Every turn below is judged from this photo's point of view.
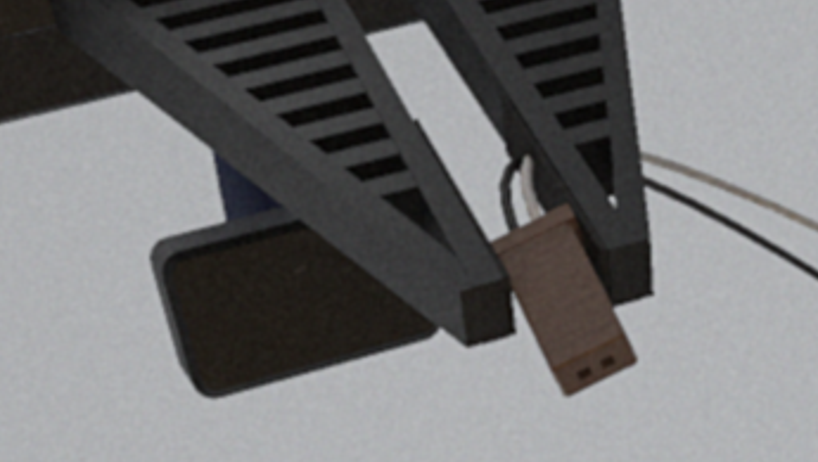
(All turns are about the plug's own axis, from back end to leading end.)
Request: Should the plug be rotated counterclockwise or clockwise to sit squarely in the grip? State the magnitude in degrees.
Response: Clockwise, 17°
